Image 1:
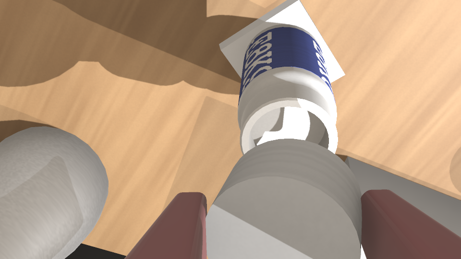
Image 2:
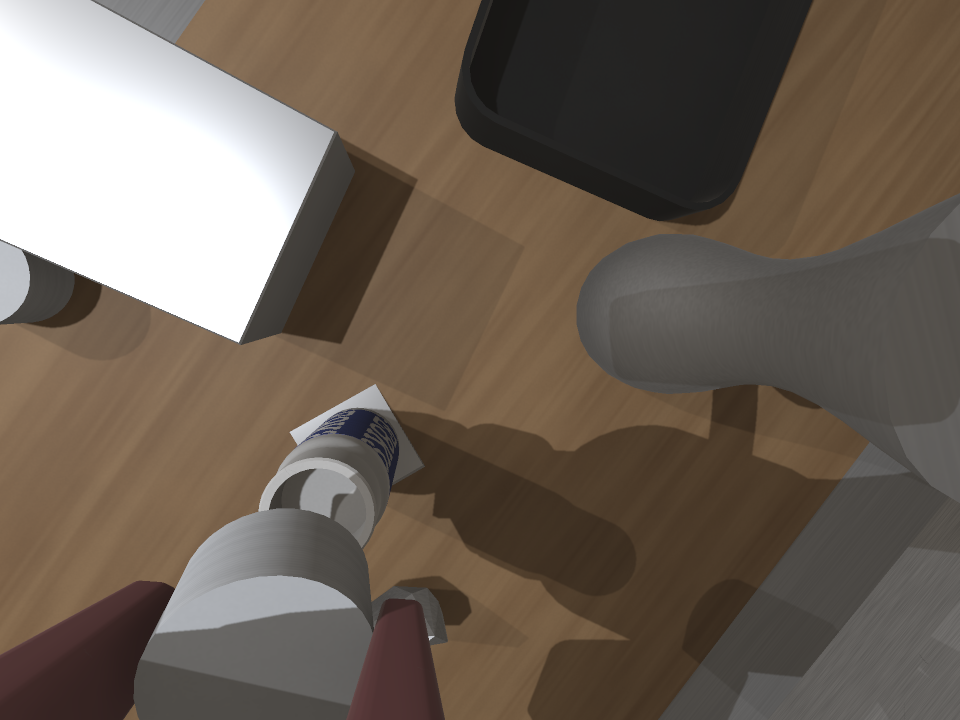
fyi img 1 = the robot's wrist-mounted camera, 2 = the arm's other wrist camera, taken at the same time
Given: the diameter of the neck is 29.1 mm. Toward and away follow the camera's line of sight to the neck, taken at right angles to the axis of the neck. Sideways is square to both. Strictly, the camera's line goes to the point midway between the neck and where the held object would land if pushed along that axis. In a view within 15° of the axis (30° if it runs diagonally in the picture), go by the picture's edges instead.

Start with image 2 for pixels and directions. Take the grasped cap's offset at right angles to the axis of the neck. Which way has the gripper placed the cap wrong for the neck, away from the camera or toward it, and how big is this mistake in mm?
Away from the camera, 2 mm.

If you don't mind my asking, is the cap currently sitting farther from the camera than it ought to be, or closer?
farther

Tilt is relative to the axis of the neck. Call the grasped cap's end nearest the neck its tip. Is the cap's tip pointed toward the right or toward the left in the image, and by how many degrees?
Toward the left, 12.6°
